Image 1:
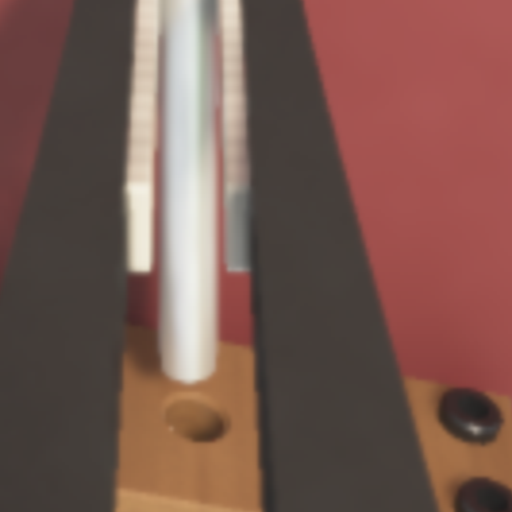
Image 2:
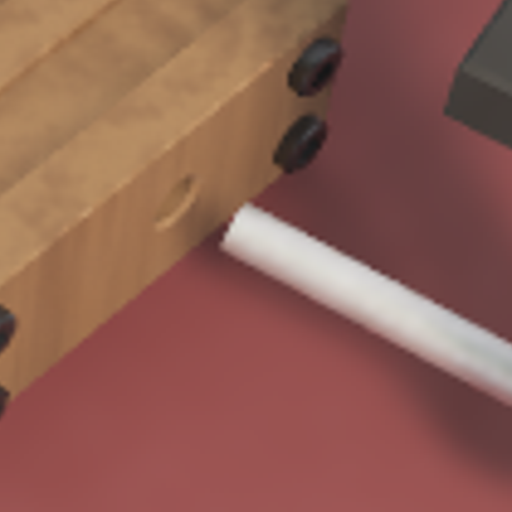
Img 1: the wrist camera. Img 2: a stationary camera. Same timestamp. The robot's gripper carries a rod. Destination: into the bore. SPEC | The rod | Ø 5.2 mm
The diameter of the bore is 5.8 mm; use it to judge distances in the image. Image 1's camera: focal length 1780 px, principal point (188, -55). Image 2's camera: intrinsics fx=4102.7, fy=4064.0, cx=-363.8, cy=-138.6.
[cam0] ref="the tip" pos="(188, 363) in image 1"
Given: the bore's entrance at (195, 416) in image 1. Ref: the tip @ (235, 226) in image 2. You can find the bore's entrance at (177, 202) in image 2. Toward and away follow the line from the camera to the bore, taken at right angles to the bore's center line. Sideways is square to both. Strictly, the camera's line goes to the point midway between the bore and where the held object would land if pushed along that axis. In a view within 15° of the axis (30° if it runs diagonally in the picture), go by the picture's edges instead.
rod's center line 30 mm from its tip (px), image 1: (188, 79)
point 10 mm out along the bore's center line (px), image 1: (220, 334)
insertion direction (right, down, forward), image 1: [-0.23, 0.87, 0.44]
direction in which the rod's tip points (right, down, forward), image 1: [0.00, 0.91, 0.41]
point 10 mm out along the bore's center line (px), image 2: (255, 263)
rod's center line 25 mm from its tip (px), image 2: (468, 351)
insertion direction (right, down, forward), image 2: [-0.68, -0.55, 0.48]
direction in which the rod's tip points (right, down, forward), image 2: [-0.83, -0.45, 0.33]
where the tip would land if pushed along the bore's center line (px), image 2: (191, 192)
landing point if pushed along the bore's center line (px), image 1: (175, 410)
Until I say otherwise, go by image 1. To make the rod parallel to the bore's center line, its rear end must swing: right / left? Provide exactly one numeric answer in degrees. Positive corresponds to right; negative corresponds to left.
13
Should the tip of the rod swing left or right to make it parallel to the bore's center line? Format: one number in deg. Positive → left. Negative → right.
13
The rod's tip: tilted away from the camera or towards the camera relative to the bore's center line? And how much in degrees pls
0 degrees
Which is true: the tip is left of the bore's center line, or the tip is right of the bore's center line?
left
